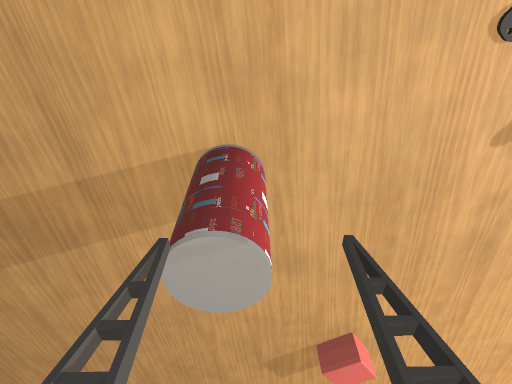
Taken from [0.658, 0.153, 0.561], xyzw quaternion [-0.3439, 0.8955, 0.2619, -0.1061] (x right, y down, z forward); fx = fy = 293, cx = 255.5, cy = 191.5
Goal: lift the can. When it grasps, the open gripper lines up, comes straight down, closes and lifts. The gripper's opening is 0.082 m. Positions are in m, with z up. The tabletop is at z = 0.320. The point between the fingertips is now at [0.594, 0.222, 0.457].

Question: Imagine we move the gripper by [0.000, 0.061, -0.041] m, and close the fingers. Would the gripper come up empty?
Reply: Yes.
